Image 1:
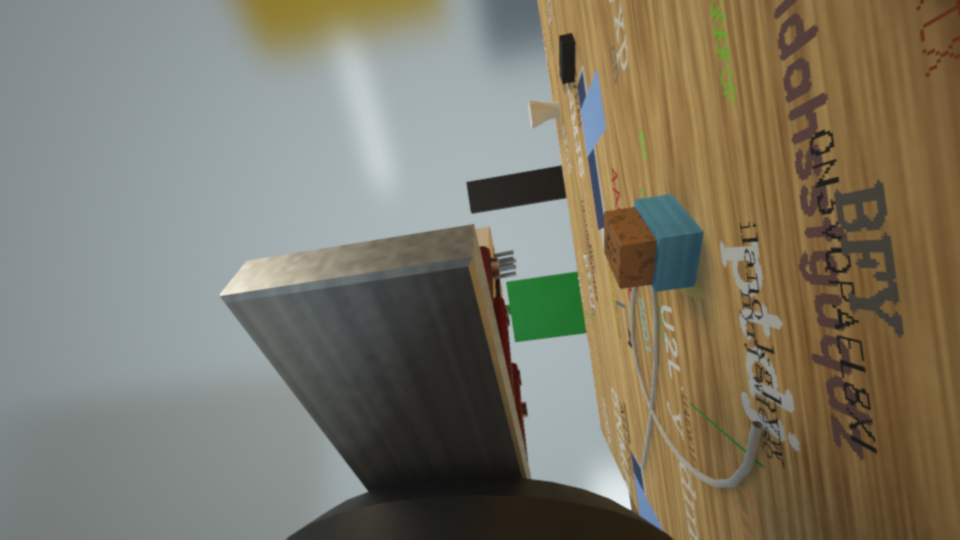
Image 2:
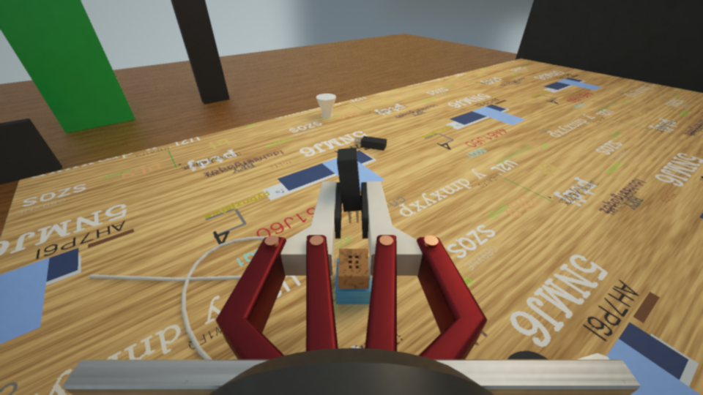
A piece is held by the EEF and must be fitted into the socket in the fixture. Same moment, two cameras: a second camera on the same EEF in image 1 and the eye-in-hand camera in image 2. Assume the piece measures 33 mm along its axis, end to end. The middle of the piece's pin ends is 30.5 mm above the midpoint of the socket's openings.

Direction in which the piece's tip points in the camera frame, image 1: [0.96, -0.18, -0.22]
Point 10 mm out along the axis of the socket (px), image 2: [353, 248]
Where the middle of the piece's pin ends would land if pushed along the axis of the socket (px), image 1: [610, 248]
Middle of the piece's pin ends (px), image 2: [354, 217]

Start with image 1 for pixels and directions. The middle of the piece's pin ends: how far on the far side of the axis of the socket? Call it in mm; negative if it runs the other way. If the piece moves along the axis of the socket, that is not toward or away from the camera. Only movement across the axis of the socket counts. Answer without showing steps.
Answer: +0.5
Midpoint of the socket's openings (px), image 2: [353, 261]
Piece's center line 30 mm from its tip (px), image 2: [347, 160]
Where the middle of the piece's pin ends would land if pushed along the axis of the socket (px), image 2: [353, 260]
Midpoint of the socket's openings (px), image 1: [611, 249]
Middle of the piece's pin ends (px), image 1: [514, 262]
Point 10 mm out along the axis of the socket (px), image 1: [579, 254]
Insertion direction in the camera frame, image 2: [0.00, 0.80, 0.60]

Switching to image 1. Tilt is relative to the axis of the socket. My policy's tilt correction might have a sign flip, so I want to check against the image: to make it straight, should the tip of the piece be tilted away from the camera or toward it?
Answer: The tip should be tilted away from the camera.
